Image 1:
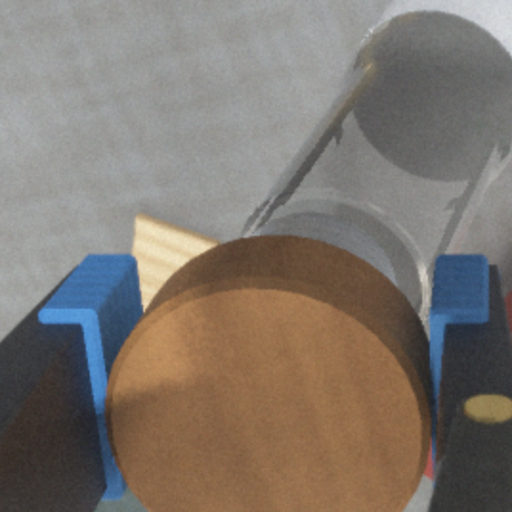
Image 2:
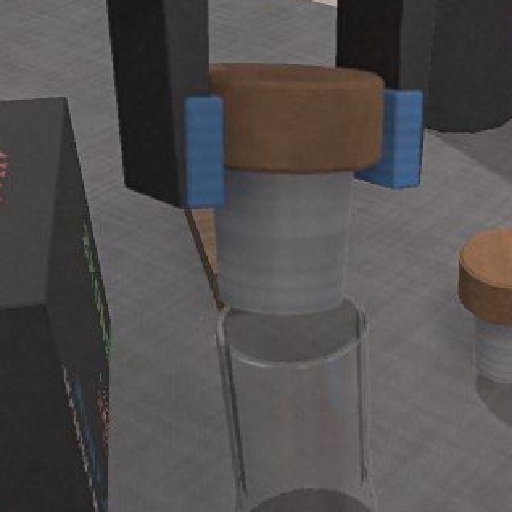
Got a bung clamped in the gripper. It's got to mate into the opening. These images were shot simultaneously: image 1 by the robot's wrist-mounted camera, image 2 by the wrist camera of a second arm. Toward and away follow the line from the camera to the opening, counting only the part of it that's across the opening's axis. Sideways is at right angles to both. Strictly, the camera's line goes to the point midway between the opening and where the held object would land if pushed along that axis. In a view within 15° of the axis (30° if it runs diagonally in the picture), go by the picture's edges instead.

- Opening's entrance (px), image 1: (333, 279)
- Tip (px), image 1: (314, 292)
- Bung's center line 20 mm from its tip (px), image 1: (294, 350)
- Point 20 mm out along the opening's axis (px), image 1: (286, 360)
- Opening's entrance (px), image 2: (291, 321)
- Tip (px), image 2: (281, 296)
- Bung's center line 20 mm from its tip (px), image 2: (282, 194)
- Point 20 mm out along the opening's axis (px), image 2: (284, 234)
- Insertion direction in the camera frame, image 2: [-0.01, 0.78, 0.62]
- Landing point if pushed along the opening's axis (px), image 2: (283, 320)
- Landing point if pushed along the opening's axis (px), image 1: (326, 271)

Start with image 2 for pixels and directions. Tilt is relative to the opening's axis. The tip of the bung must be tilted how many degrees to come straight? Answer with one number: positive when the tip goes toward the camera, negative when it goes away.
-17°

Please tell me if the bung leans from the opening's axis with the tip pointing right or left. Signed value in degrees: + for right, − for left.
-5

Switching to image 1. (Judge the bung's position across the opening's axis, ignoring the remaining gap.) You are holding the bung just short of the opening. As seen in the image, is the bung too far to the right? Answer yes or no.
No

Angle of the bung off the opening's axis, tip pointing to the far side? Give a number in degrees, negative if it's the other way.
17
